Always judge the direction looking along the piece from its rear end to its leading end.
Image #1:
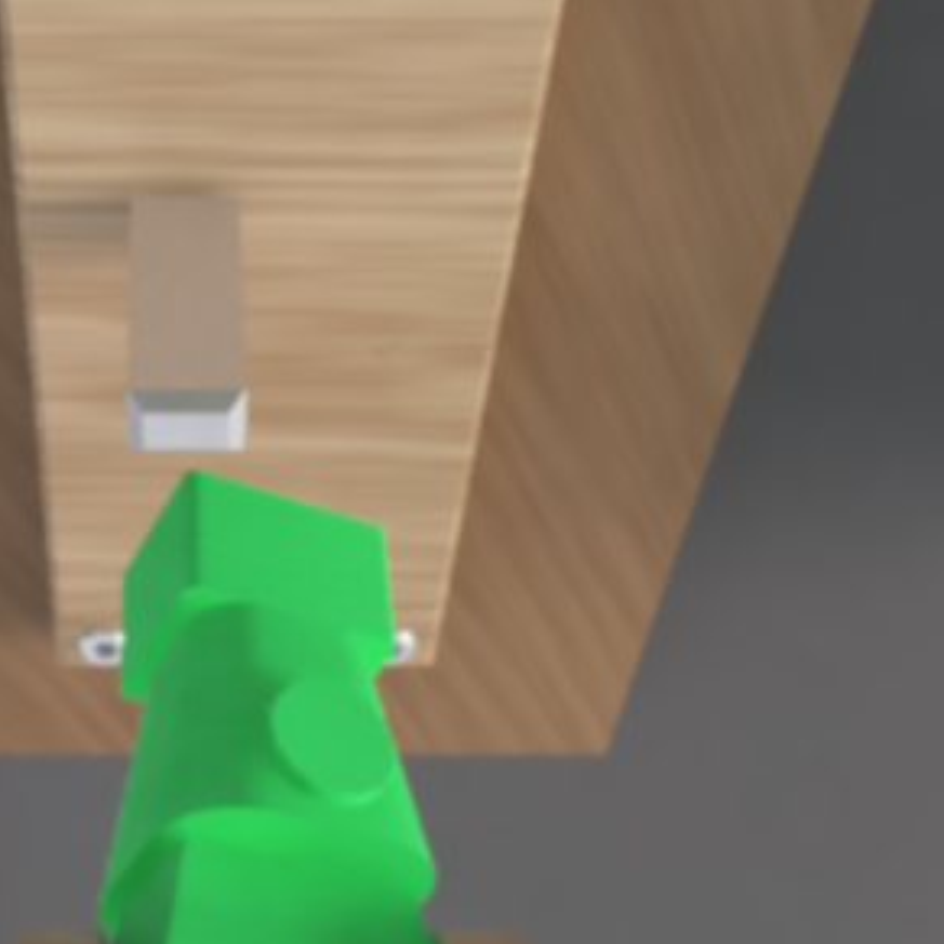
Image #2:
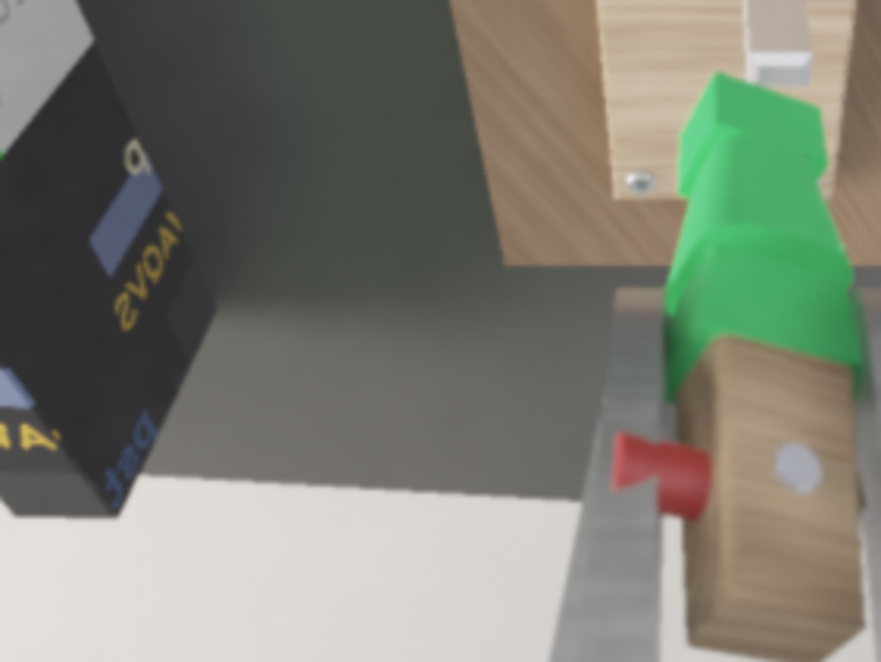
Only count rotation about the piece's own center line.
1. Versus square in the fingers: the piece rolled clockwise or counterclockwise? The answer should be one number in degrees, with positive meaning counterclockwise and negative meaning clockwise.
-23
